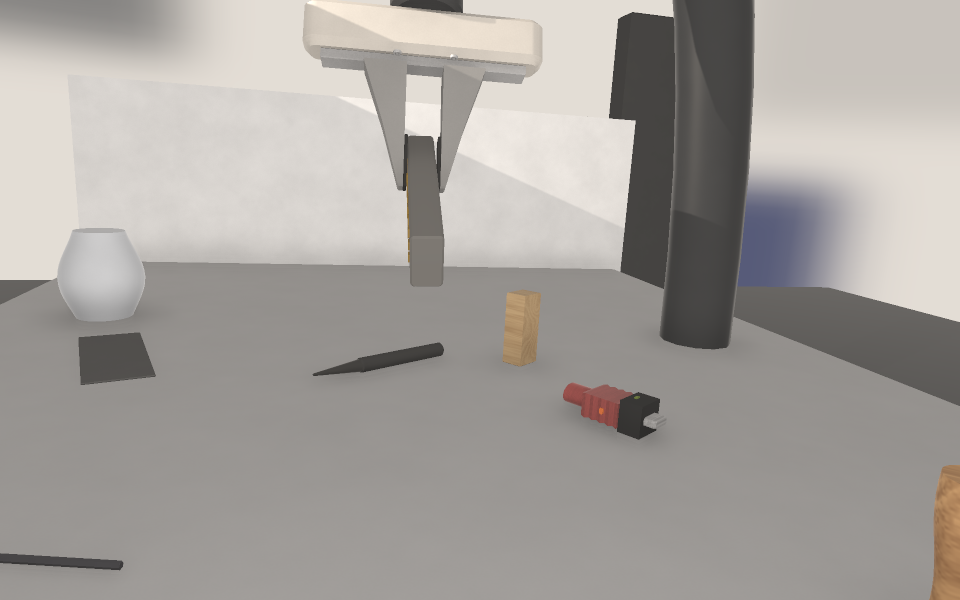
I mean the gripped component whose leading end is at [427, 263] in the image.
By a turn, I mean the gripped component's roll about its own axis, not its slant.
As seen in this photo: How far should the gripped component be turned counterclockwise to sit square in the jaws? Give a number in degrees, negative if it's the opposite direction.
-3
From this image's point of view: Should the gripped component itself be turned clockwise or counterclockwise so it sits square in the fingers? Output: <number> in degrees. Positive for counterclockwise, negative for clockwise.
-3
